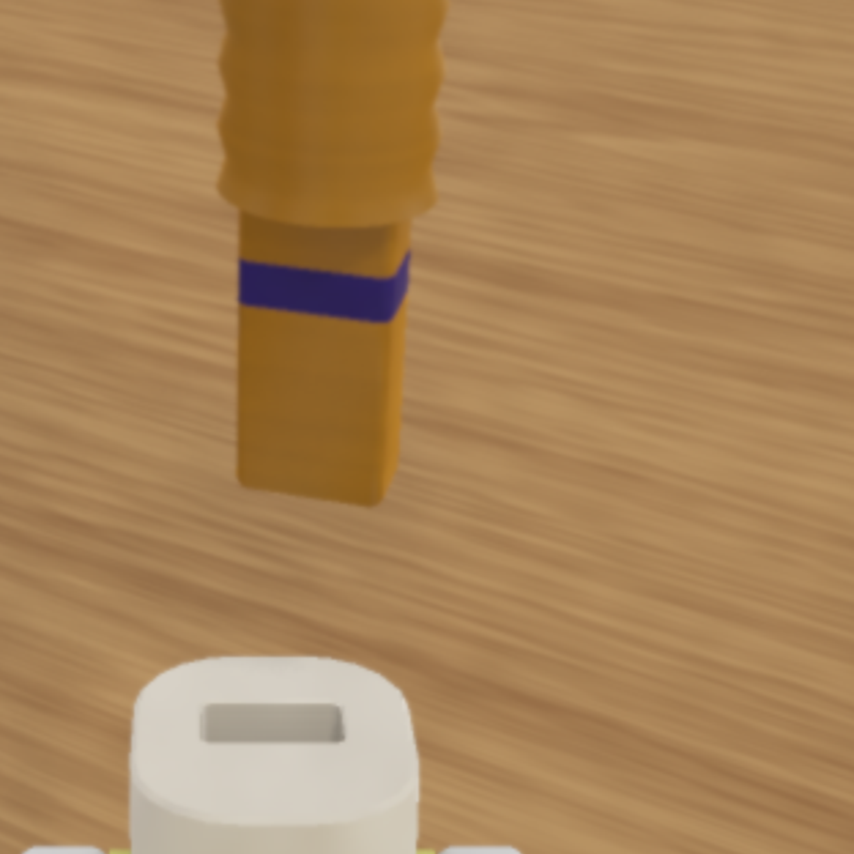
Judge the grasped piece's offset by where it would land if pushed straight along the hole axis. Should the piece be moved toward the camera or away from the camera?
away from the camera
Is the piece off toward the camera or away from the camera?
toward the camera
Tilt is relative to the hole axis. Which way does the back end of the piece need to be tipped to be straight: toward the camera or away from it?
The back end needs to be tipped away from the camera.
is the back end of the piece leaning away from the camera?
no
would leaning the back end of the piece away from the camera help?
yes
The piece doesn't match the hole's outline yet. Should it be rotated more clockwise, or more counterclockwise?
It should be rotated more counterclockwise.
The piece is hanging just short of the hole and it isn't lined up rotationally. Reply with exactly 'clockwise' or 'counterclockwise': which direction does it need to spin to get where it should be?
counterclockwise
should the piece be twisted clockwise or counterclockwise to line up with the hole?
counterclockwise
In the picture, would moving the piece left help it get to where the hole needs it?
Yes
